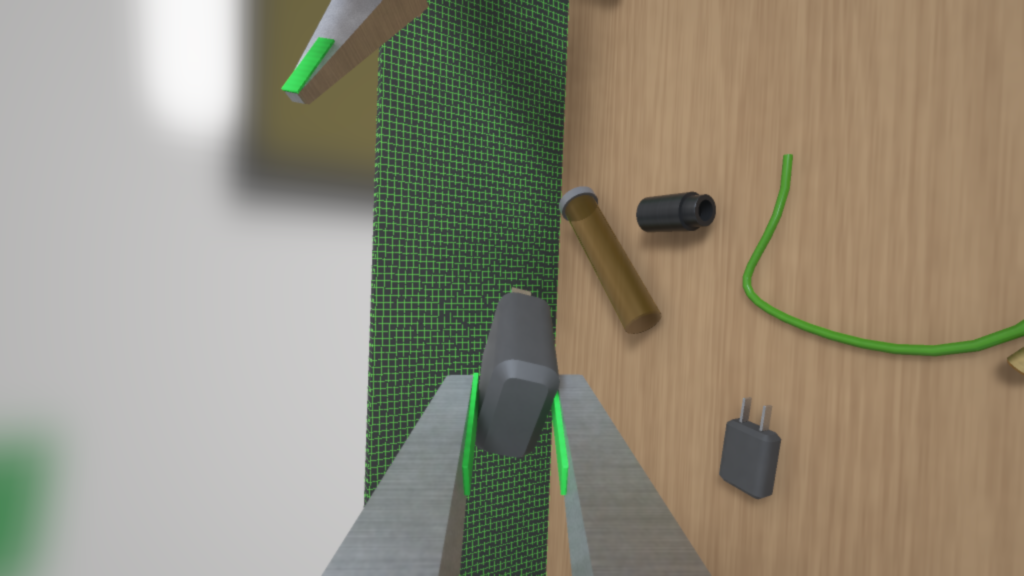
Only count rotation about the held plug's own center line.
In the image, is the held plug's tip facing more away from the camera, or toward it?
away
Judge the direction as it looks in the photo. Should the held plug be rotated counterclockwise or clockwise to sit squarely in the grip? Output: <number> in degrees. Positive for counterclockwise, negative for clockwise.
16
